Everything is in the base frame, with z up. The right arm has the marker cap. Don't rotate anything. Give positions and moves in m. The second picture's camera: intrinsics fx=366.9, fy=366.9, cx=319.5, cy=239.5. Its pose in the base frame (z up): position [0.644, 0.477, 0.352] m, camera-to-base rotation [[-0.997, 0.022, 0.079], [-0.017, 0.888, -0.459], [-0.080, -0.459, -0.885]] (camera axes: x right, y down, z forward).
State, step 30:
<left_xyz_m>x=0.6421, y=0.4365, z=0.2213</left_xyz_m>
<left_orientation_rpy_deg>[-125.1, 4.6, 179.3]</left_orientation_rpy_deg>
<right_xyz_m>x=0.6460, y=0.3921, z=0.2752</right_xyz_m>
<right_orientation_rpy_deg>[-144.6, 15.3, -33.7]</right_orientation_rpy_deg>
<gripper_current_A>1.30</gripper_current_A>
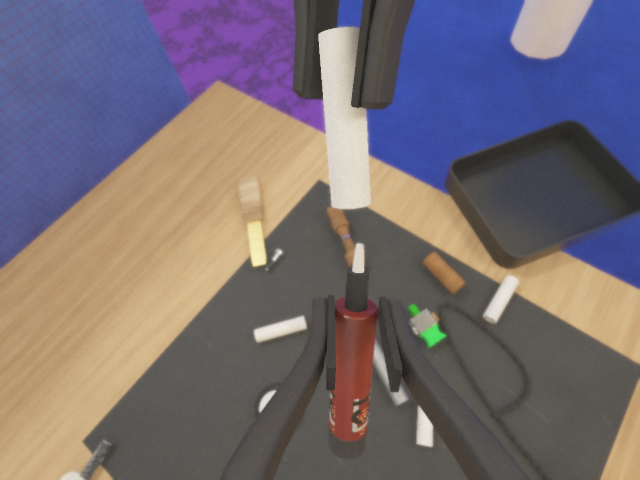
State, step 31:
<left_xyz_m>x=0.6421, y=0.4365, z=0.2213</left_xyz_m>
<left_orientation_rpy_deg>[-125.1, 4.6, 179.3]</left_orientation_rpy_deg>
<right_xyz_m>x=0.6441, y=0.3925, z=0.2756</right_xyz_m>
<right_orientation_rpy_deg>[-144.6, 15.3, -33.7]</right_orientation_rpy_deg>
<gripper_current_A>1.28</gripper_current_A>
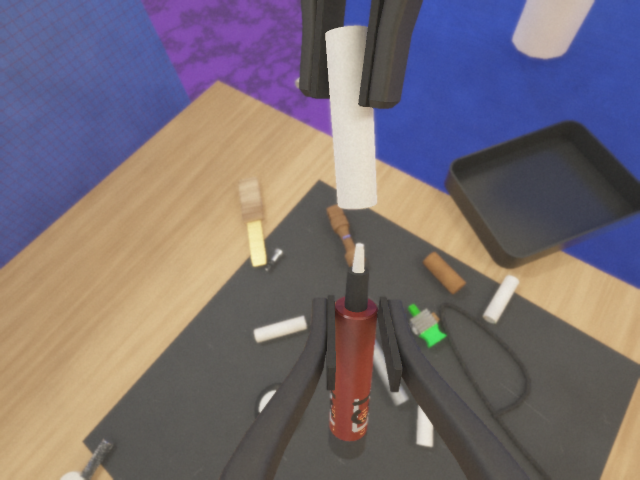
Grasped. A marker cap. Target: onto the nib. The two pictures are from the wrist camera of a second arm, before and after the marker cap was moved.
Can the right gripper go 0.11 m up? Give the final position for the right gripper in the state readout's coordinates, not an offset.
x=0.6441, y=0.3925, z=0.3856

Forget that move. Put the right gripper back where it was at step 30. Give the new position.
x=0.6460, y=0.3921, z=0.2752
